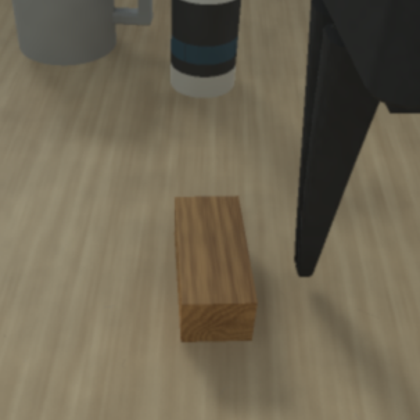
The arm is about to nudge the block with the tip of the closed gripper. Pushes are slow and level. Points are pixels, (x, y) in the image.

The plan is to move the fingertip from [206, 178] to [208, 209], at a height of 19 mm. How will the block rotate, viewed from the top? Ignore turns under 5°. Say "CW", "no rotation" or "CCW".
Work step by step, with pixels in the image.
In the image, it goes mostly down.
The center of mass is at [211, 264]. Projected to the push's height, it's at [212, 254].
The push's line passes through the center of mass.
Pushing down, through the center of mass, slides it with almost no turn.
Answer: no rotation
